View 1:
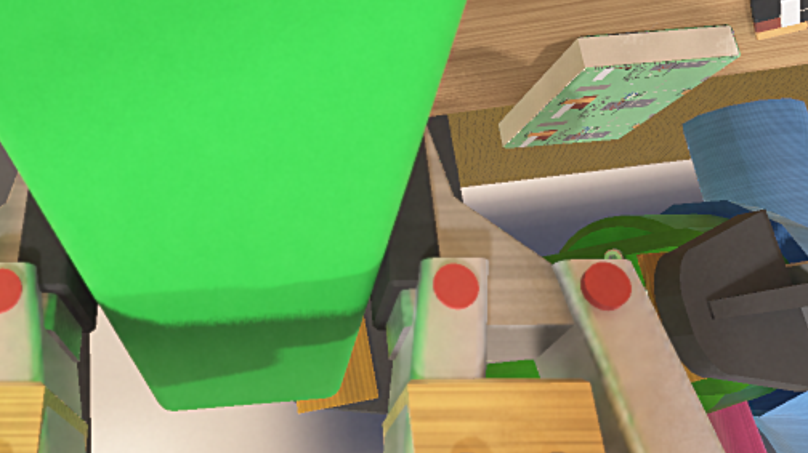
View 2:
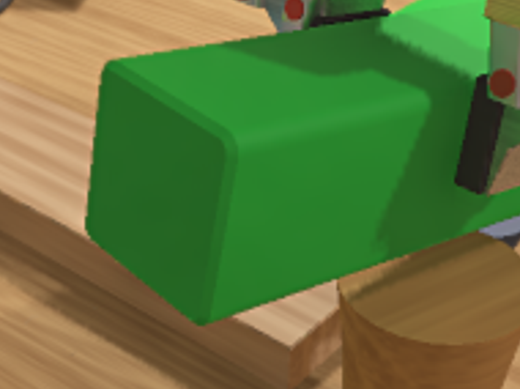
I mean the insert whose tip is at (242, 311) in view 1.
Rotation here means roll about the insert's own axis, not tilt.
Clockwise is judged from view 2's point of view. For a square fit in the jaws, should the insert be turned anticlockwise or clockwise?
anticlockwise
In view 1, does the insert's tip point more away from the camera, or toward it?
away
